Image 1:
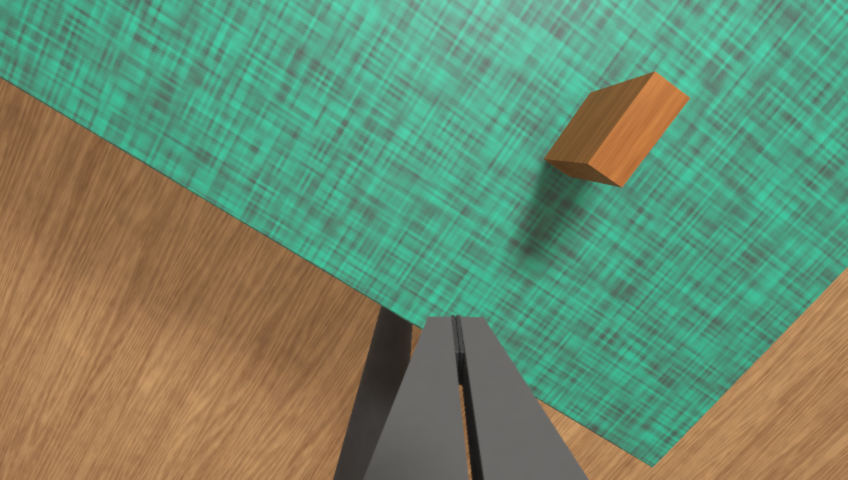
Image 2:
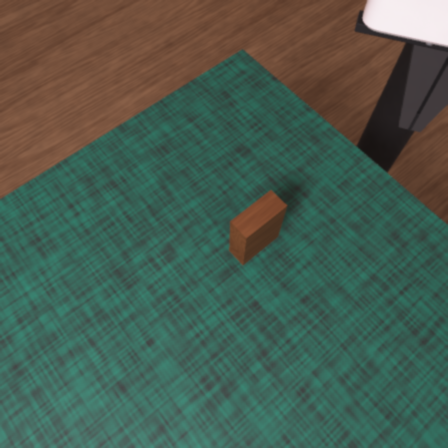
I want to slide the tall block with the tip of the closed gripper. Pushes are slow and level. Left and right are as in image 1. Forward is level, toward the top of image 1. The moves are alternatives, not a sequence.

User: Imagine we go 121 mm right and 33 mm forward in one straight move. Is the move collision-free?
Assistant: Yes.

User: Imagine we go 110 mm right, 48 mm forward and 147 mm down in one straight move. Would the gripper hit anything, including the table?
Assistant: Yes

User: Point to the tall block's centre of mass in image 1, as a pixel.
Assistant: [603, 133]

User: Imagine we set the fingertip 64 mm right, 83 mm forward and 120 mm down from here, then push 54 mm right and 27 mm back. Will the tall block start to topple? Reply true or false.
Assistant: true

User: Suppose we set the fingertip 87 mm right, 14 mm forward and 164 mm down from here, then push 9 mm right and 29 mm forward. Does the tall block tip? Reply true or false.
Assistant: false
